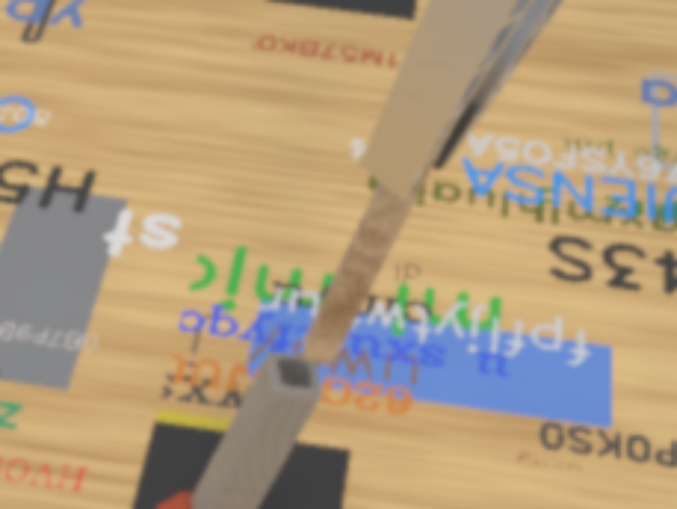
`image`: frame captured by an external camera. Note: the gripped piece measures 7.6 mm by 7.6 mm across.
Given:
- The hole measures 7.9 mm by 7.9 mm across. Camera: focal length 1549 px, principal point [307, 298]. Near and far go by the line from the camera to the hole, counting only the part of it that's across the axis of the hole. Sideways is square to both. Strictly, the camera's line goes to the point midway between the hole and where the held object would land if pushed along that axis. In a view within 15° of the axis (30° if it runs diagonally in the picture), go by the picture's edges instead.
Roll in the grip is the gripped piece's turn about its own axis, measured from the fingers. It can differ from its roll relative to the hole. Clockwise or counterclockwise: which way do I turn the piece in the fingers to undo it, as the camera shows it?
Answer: clockwise
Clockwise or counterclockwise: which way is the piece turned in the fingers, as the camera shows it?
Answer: counterclockwise
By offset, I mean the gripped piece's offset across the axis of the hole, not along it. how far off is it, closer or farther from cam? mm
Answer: farther, 4 mm
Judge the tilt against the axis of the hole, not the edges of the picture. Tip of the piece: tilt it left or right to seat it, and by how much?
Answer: Left by 2°
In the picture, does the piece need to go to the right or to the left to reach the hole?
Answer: It needs to go to the left.
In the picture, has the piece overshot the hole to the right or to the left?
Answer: It has overshot to the right.
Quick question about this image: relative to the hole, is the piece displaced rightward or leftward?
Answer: It's displaced rightward.
